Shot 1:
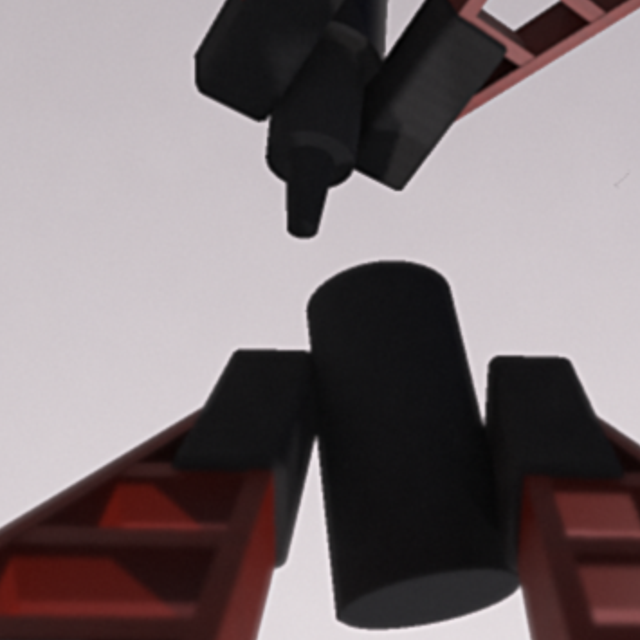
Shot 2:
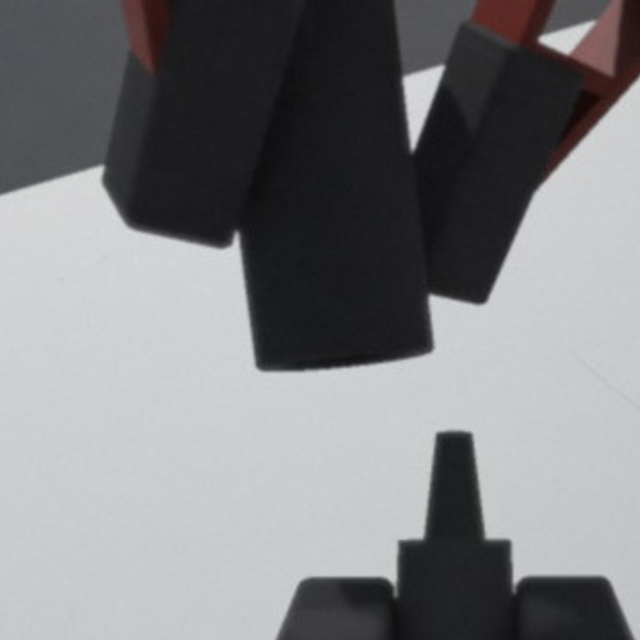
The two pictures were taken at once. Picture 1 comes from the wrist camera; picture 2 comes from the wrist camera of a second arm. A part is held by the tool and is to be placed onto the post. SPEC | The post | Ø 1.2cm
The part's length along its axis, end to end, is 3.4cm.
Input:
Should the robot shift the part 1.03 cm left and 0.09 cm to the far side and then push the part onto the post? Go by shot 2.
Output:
No. That move goes the wrong way. Tilt the part's rear end 7° right and 9° to the far side, pivoting on its leading end. Shift the part 1.03 cm right and 0.09 cm to the far side. Then push it straight on.
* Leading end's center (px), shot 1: (379, 303)
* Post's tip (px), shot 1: (302, 230)
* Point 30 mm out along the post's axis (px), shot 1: (272, 485)
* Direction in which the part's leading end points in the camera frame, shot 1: [-0.18, -0.80, 0.58]
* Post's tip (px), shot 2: (454, 433)
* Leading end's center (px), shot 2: (346, 361)
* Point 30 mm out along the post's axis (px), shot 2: (452, 133)
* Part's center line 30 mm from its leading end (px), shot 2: (306, 37)
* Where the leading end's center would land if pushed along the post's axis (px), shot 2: (346, 431)
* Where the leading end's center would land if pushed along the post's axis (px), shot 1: (381, 256)
